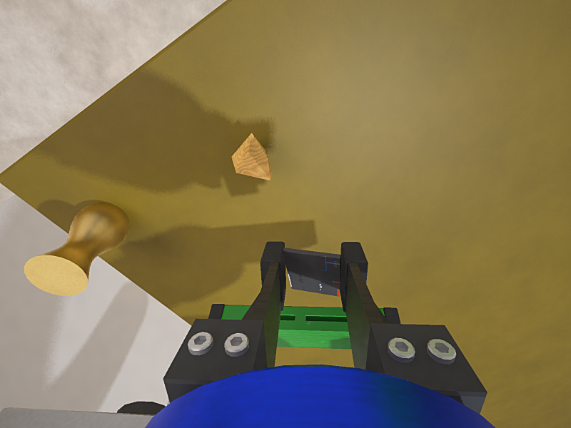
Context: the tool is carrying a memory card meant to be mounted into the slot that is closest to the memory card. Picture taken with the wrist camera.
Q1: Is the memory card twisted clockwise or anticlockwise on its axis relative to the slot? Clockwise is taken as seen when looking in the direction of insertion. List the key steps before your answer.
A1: Across its leading end, its midline runs from (292, 287) to (339, 294)
Matched to the slot, that would run from (291, 291) to (339, 290)
So it's rolled about 11° clockwise
=> Clockwise
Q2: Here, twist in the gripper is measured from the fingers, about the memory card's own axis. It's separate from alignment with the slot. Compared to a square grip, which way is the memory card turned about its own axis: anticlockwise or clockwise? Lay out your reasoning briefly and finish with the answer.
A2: Across its leading end, its midline runs from (292, 287) to (339, 294)
Square in the fingers, that would run from (291, 291) to (339, 290)
So it's rolled about 11° clockwise
=> Clockwise
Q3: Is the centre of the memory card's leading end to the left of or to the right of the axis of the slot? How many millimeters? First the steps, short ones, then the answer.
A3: Leading end at (315, 290), slot at (328, 318)
Gap along the axis ≈ 26.6 mm
Pushed straight in, it lands at (314, 318)
Its miss has a component of 13.4 px to the left
Scale that way ≈ 1.8 px/mm
Offset = 13.4 / 1.8 = 7.4 mm
=> Left, 7.4 mm
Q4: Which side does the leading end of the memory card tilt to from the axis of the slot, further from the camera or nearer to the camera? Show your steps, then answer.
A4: Leading end at (315, 290)
30 mm back along its center line: (311, 255)
If it were straight, that would be at (316, 250)
The difference has a component of 5.1 px nearer to the camera
At about 1.81 px/mm, that's 5.1 / 1.81 = 2.8 mm
Its rear end leans asin(2.8 / 30) = 5° that way, so its leading end points further from the camera
=> Further
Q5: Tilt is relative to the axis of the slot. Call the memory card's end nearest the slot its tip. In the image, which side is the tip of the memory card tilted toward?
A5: Right
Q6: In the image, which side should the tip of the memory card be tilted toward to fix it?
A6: Left
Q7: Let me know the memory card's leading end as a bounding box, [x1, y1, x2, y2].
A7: [291, 285, 340, 296]
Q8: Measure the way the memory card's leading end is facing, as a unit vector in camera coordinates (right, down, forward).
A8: [0.13, 0.69, 0.71]
